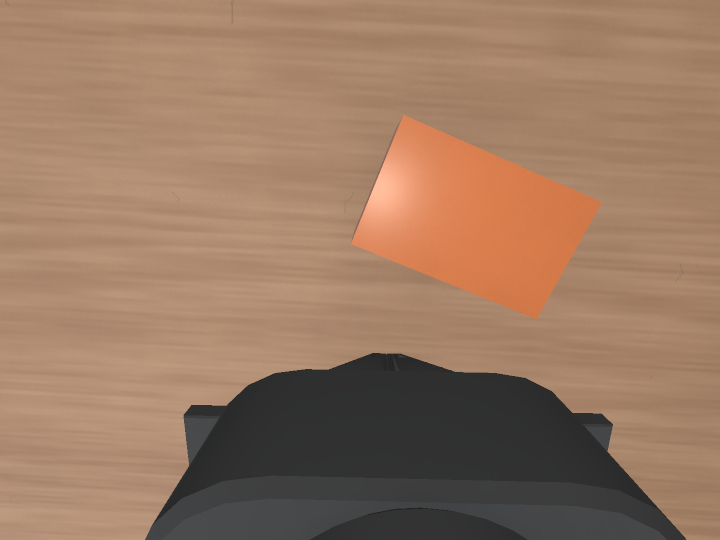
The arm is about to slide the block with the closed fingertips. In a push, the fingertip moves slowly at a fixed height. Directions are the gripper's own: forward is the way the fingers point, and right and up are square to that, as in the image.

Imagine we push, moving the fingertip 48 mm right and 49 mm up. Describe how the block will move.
It slides, and turns counterclockwise by about 35° (seen from above).

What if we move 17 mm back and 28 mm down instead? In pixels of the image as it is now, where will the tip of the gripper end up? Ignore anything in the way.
[386, 452]
